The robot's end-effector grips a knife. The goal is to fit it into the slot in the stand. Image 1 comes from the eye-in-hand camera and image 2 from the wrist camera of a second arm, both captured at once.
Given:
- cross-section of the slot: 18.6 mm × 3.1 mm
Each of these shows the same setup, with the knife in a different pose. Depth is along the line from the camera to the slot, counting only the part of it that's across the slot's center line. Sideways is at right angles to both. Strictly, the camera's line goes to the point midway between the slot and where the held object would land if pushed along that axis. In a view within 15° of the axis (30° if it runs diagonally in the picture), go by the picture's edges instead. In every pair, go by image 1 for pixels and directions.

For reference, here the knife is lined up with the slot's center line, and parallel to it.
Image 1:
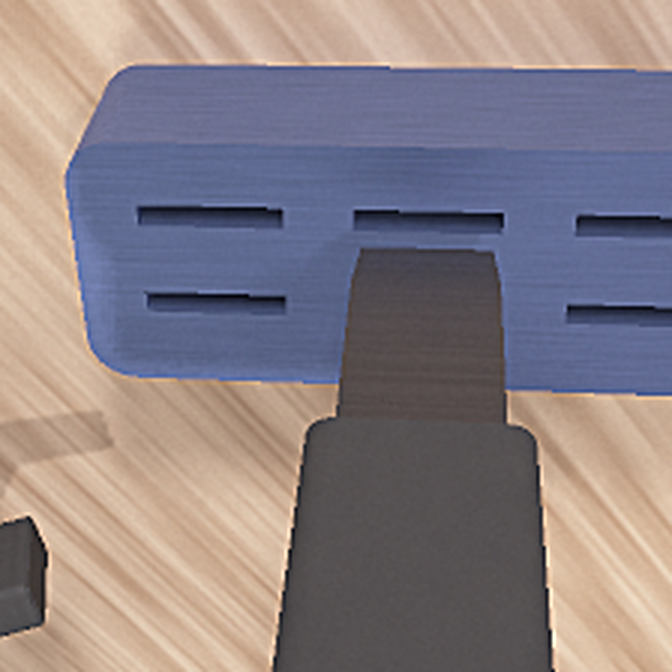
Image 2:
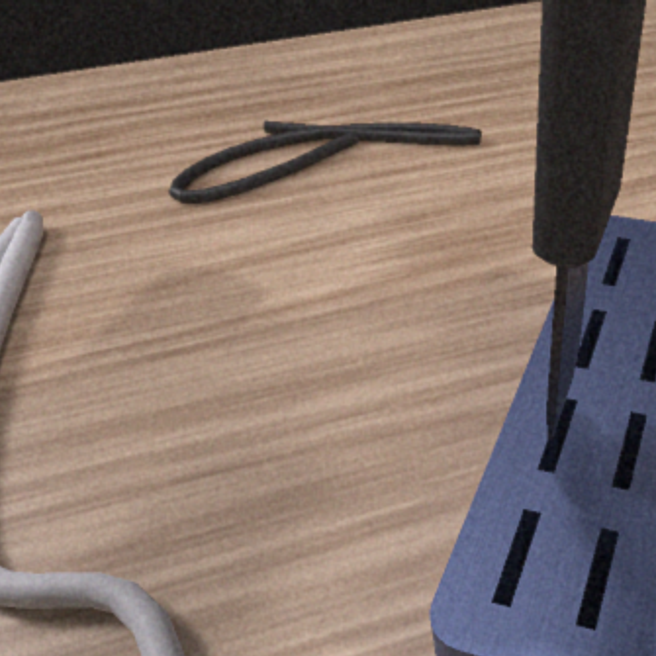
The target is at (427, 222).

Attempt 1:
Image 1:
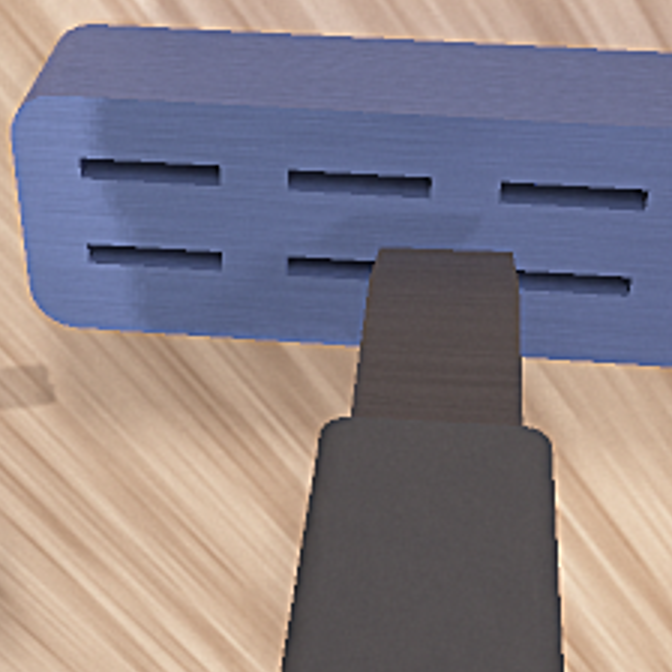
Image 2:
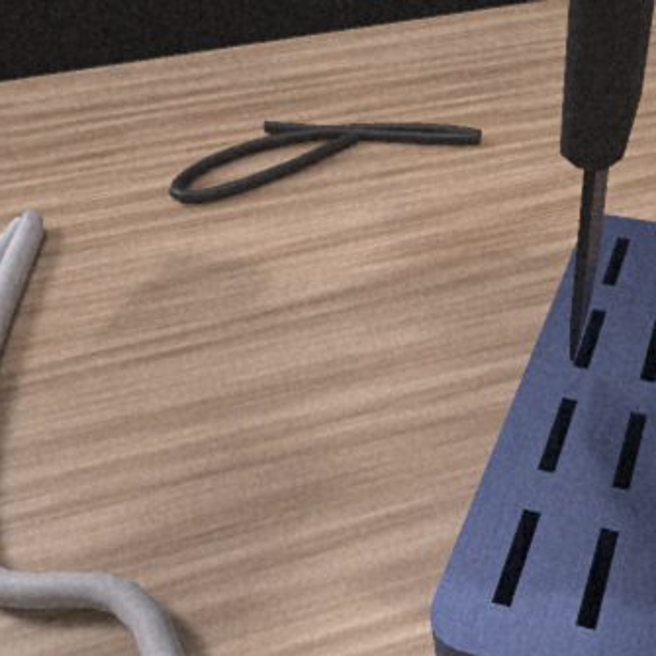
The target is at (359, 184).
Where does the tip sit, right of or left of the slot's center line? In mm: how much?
Right, 11.3 mm
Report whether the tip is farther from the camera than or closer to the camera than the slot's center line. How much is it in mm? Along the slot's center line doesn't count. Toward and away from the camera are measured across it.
Farther, 0.3 mm
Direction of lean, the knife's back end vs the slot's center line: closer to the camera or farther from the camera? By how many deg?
0 degrees
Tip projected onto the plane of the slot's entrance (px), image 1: (446, 190)
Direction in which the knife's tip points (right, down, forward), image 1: [0.12, -0.59, 0.80]

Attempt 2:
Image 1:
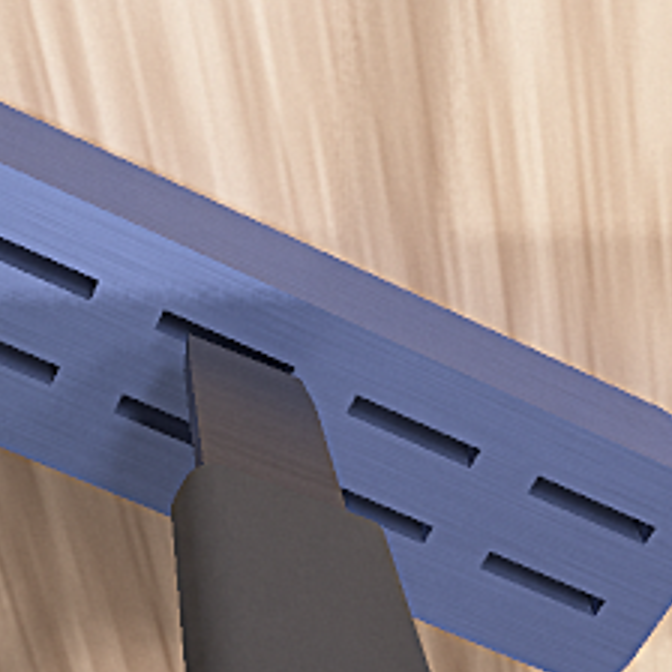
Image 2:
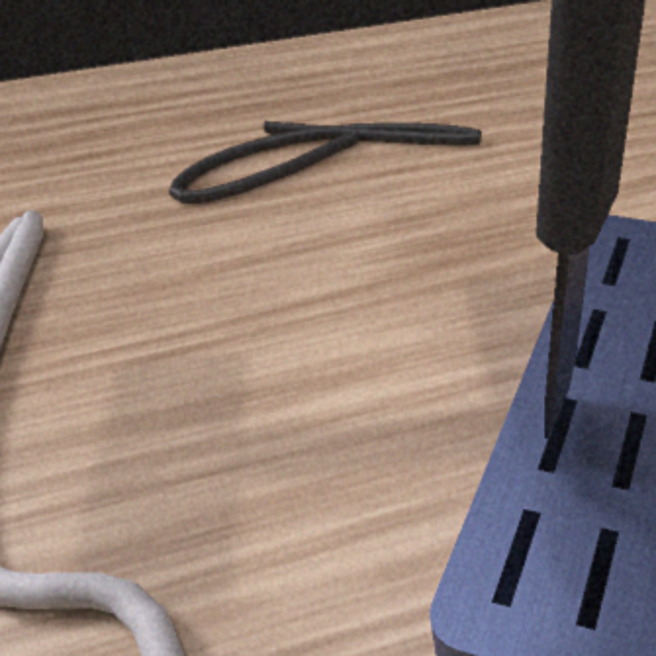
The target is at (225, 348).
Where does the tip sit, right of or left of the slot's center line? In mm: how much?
Right, 2.6 mm
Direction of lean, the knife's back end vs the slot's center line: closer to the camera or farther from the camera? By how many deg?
Farther, 2 degrees
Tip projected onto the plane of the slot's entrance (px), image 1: (245, 349)
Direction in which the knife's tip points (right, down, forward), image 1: [-0.12, -0.45, 0.88]

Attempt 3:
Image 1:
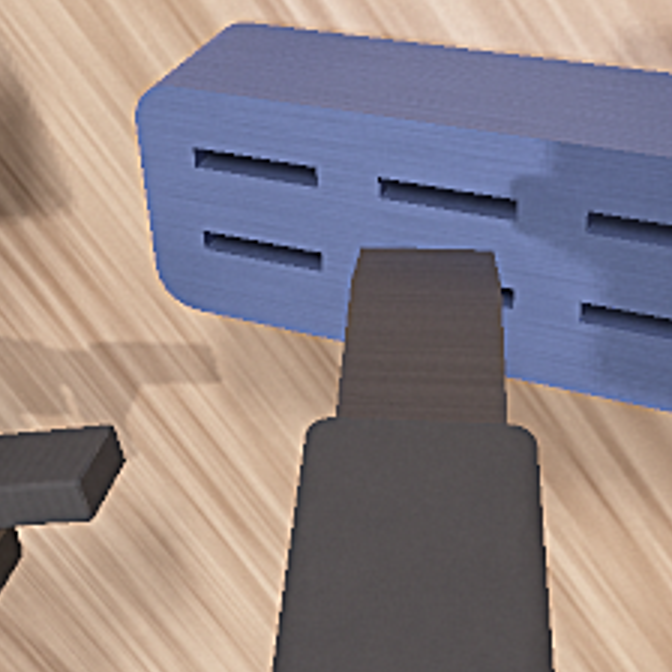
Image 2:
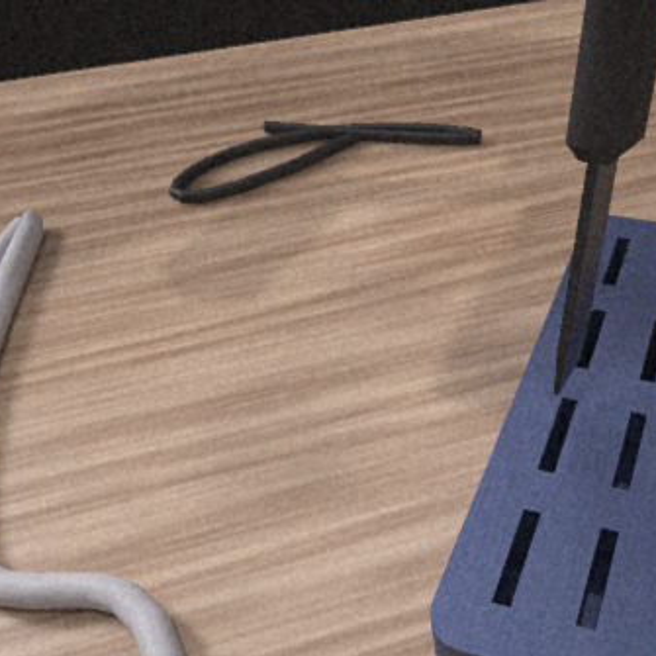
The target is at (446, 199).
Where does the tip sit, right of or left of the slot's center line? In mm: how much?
Right, 1.9 mm
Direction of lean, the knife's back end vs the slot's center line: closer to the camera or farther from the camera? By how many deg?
Closer, 10 degrees
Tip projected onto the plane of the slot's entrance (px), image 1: (461, 203)
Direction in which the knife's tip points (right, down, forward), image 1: [0.10, -0.59, 0.80]
